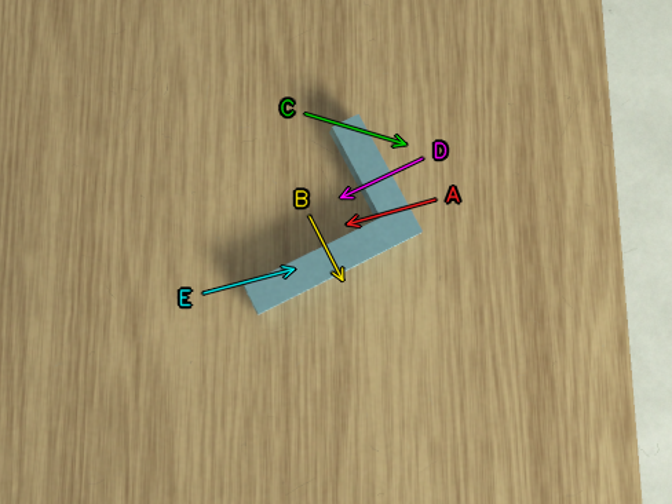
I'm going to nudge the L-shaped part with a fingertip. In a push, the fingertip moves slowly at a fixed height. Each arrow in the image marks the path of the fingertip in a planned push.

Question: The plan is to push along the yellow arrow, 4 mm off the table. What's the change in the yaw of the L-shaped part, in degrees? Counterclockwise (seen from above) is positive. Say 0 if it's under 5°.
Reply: 19
